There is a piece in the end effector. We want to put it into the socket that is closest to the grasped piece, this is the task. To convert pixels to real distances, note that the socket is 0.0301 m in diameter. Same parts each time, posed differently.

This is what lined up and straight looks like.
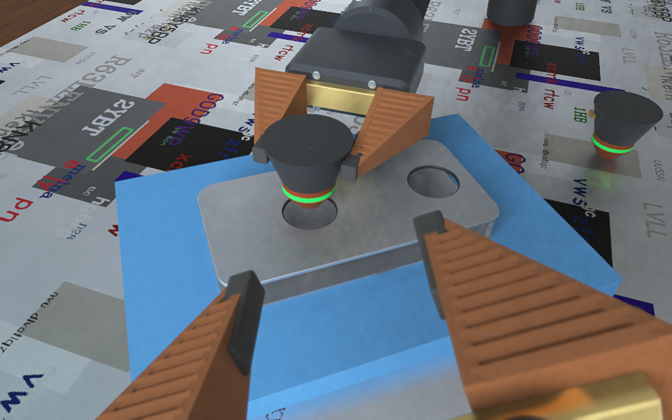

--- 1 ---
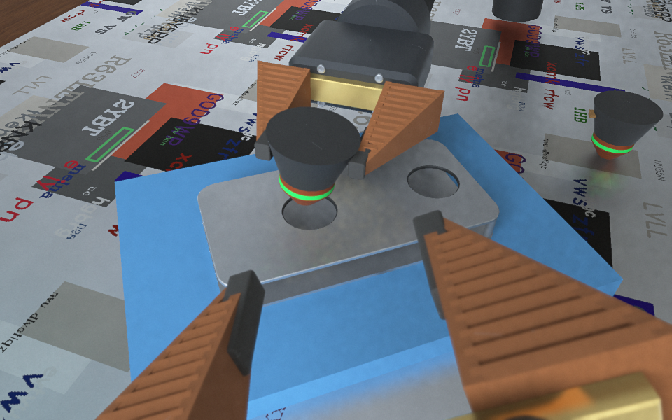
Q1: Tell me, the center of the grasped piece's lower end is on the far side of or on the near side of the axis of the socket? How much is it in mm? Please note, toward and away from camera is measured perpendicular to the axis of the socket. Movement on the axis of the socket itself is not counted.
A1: near side, 6 mm
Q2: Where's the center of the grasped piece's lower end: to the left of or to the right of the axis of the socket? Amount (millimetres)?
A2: left, 2 mm
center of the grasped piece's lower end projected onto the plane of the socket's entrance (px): (305, 217)

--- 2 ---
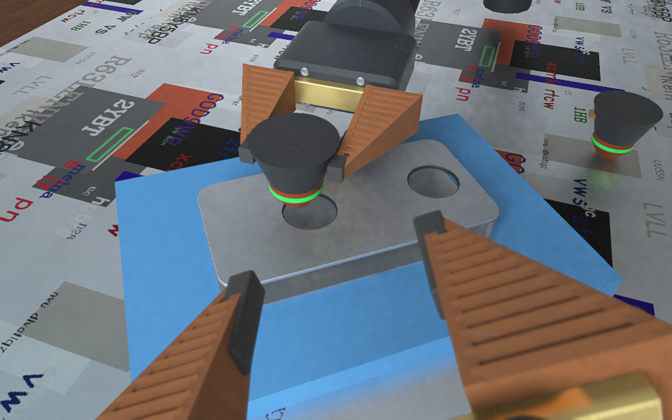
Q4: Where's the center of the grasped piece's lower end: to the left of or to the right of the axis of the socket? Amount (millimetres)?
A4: left, 7 mm
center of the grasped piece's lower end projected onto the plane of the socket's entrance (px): (298, 210)

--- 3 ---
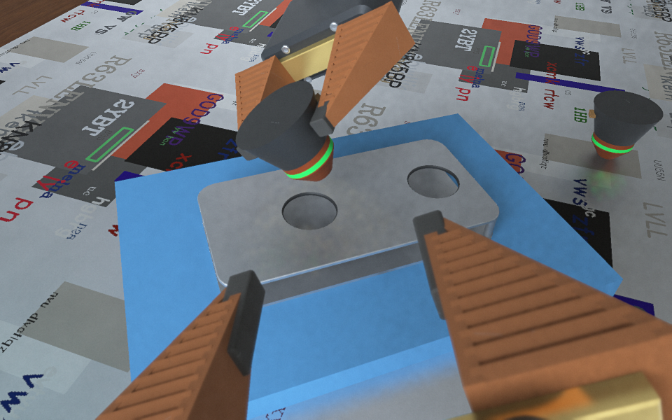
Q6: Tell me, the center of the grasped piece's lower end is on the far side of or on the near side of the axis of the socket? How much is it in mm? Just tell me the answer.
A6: near side, 2 mm
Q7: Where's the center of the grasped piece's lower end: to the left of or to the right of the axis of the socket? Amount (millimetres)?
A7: right, 7 mm
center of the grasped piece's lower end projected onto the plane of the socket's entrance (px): (322, 212)

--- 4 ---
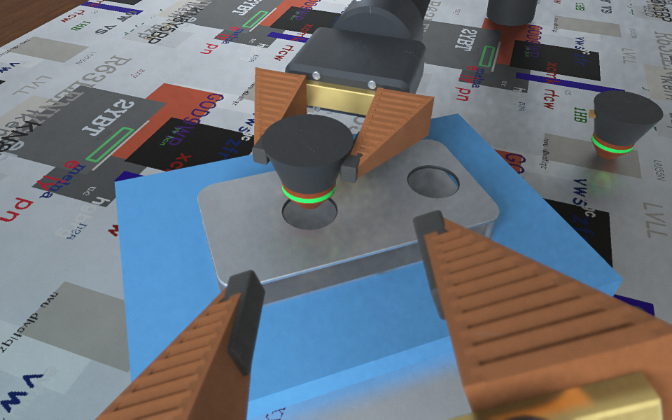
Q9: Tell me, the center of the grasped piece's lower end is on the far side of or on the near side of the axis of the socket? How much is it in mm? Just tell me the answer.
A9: 0 mm
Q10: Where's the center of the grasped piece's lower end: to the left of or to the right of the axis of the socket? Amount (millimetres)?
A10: 0 mm
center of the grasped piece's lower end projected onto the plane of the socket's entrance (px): (309, 210)

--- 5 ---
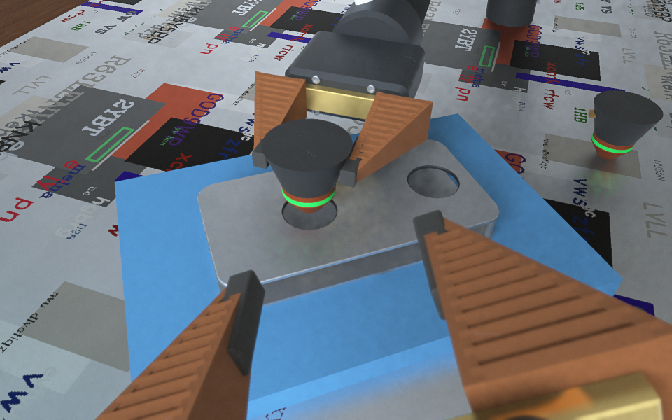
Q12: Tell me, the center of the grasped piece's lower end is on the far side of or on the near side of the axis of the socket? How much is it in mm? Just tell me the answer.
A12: 0 mm
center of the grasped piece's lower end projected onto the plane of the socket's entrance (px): (309, 210)

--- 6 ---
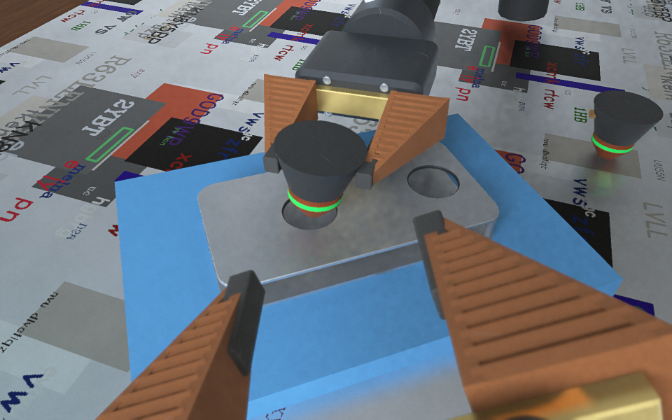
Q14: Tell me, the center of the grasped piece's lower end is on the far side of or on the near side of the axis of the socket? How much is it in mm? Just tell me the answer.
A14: near side, 8 mm
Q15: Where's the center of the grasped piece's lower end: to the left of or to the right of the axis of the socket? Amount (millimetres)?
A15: right, 2 mm
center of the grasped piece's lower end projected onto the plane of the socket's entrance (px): (313, 219)

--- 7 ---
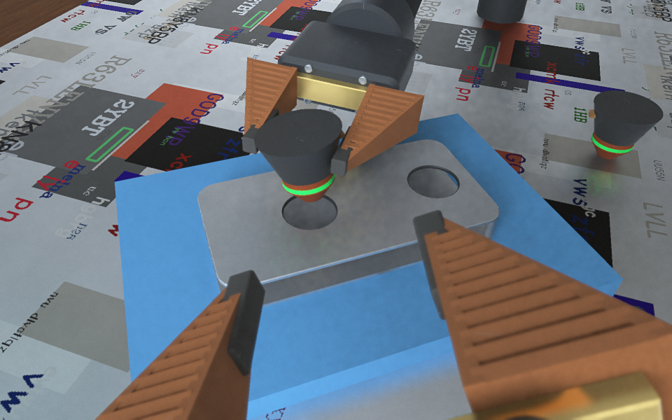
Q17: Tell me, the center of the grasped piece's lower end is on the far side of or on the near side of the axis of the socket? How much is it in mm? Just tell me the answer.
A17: far side, 5 mm
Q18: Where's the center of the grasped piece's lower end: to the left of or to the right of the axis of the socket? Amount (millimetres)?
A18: right, 2 mm
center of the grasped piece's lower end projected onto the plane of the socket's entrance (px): (312, 204)
